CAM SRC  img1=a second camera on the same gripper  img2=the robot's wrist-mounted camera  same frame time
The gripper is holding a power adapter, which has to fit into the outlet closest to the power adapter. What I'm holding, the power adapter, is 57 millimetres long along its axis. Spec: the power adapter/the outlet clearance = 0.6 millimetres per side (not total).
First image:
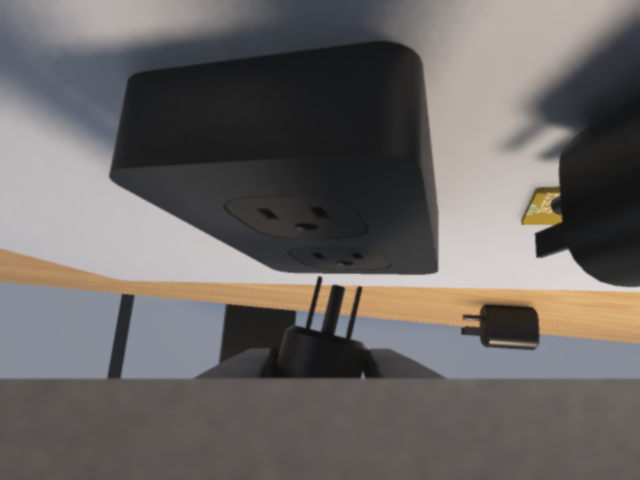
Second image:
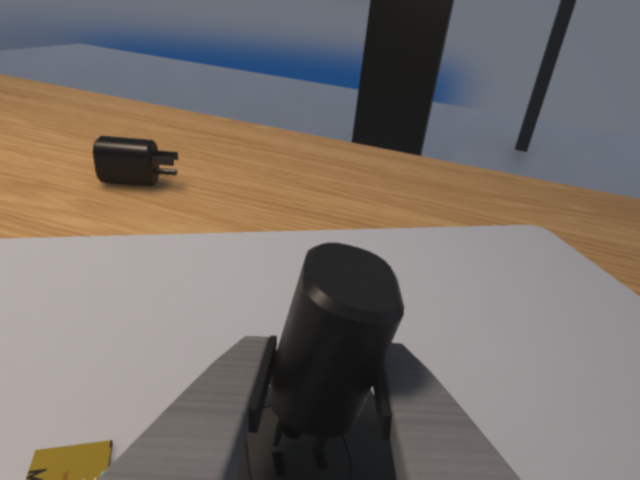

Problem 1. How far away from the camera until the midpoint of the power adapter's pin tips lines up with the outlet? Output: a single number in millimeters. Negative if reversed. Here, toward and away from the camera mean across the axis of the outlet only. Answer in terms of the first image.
0

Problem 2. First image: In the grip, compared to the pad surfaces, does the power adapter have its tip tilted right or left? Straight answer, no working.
Right

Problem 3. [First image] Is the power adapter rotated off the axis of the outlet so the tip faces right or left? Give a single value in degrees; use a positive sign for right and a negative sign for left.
10

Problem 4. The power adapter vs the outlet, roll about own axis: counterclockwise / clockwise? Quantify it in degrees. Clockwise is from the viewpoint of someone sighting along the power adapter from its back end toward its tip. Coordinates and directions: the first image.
16 degrees clockwise

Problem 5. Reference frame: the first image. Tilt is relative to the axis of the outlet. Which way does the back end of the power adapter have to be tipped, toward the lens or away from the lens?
Toward the lens
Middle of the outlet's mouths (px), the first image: (340, 259)
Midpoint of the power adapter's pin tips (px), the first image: (339, 283)
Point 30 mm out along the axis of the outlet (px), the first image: (335, 352)
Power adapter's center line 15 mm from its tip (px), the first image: (328, 329)
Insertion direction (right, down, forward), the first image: [0.07, -0.97, 0.25]
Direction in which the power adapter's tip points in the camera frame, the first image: [0.24, -0.95, 0.20]
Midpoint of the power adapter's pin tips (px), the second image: (298, 428)
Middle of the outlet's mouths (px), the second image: (296, 445)
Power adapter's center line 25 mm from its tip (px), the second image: (320, 368)
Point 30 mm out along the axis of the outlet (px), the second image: (304, 376)
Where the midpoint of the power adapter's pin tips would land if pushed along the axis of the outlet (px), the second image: (296, 446)
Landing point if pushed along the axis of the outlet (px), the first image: (340, 259)
